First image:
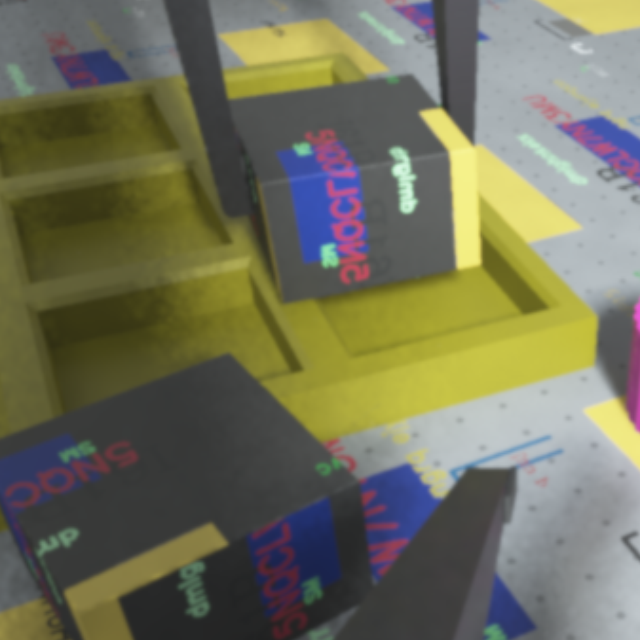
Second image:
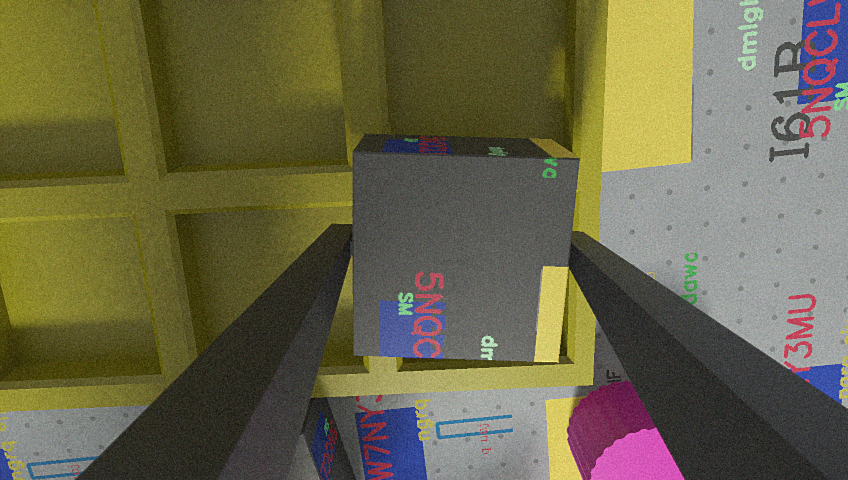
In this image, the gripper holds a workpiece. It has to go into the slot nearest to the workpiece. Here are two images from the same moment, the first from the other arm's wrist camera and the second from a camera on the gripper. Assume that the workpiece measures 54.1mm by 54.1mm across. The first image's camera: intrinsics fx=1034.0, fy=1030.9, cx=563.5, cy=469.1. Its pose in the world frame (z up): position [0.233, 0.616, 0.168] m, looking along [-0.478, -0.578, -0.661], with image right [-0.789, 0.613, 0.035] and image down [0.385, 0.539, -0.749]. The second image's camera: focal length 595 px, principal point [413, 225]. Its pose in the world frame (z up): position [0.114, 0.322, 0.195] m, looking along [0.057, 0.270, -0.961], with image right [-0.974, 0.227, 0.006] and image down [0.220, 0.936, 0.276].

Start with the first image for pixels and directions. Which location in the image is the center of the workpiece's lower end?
[359, 237]
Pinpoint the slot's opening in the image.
[418, 276]
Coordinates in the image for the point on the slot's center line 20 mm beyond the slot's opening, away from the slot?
[413, 211]
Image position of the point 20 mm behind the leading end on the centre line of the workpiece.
[350, 172]
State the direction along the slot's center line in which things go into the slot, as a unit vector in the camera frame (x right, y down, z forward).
[-0.04, 0.75, 0.66]
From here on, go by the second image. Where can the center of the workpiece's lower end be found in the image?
[453, 225]
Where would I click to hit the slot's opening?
[484, 285]
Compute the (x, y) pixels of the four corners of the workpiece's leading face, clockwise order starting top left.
[365, 133], [550, 138], [535, 309], [364, 304]
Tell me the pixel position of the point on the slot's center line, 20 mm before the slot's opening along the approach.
[492, 310]
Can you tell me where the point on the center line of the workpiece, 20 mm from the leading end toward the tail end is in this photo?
[457, 245]
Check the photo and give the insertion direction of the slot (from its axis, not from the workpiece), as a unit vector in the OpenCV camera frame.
[-0.01, -0.28, 0.96]
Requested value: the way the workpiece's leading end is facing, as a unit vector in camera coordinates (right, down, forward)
[0.02, -0.28, 0.96]
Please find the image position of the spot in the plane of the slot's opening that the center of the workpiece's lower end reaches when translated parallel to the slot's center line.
[453, 222]
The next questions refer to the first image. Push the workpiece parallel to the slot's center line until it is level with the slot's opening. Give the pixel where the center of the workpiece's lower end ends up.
[360, 248]
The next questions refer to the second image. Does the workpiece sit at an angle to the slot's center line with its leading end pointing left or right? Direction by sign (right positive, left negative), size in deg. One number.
+1
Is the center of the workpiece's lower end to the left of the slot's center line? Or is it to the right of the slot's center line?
Left
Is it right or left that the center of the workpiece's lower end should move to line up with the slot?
Right
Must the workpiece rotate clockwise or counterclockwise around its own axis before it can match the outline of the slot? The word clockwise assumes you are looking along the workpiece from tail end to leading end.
Counterclockwise
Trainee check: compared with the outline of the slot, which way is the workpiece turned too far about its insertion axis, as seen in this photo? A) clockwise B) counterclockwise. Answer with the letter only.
A
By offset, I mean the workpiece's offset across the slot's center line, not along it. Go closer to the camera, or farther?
Farther.
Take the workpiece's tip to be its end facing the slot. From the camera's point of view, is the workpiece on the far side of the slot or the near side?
The near side
